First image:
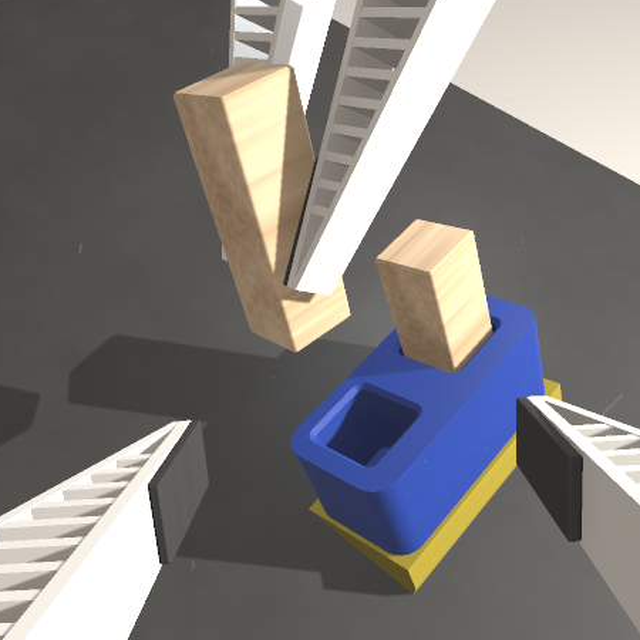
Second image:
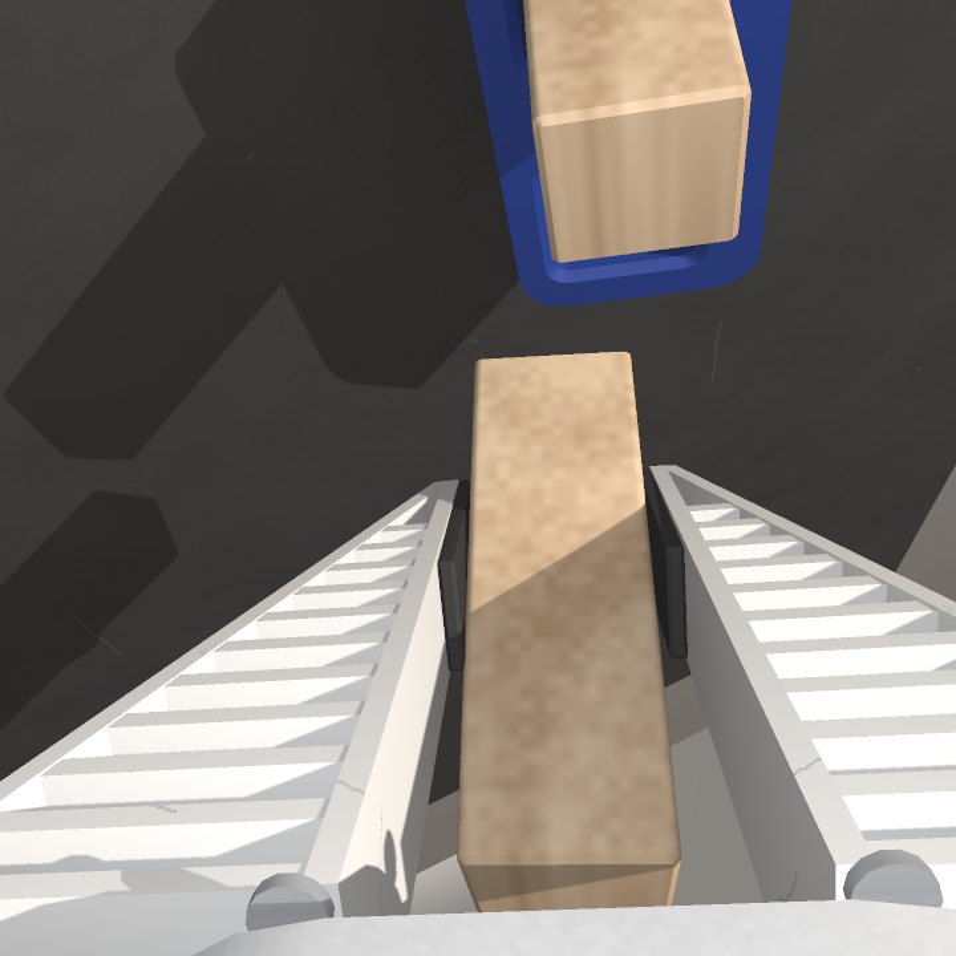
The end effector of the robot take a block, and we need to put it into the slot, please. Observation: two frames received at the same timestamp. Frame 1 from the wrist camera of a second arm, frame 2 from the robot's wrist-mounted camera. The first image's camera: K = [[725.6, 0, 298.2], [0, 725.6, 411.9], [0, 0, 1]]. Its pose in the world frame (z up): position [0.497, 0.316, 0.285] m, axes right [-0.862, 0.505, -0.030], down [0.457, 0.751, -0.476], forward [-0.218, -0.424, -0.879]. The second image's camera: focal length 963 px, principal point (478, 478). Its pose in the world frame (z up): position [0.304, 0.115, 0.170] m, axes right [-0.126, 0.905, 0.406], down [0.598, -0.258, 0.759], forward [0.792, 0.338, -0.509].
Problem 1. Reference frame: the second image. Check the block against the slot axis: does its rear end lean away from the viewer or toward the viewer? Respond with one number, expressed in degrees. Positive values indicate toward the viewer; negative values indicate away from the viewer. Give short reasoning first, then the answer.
If it were straight, the block would be seen about 56° from end-on
It's seen about 48° from end-on
Its rear end leans 56 - 48 = 8° toward the viewer, so its leading end points away from the viewer
Answer: +8
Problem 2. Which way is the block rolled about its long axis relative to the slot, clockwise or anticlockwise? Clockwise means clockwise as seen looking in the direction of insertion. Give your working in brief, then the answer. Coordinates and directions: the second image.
Across its leading end, its midline runs from (487, 407) to (623, 400)
Matched to the slot, that would run from (487, 410) to (623, 397)
So it's rolled about 4° clockwise
Answer: clockwise
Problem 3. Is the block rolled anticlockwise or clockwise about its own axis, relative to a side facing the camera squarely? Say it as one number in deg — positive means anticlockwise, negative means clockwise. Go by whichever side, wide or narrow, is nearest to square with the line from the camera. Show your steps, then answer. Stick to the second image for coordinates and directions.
Across its leading end, its midline runs from (487, 407) to (623, 400)
Square to the camera, that would run from (487, 406) to (623, 401)
So it's rolled about 1° anticlockwise
Answer: +1
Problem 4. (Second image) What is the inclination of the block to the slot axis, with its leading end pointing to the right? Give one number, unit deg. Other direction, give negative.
+1
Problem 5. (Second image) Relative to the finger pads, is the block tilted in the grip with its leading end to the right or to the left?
right
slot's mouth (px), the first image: (364, 423)
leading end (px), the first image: (300, 324)
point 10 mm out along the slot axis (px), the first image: (357, 404)
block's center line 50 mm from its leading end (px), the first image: (261, 187)
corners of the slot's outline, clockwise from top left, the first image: (360, 384), (420, 409), (369, 466), (310, 436)
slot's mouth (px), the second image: (623, 218)
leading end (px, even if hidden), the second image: (555, 404)
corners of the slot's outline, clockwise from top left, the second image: (540, 172), (703, 149), (698, 260), (555, 278)
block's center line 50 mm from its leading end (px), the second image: (563, 661)
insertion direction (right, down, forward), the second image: [-0.02, -0.87, 0.50]
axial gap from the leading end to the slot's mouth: 42.3 mm
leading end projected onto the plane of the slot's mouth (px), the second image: (541, 226)
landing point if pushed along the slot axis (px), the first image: (335, 406)
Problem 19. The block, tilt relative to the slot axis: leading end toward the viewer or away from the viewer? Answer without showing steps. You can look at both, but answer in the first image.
toward
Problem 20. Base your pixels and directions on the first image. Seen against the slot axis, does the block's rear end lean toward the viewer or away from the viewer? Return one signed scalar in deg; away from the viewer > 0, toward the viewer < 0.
+6
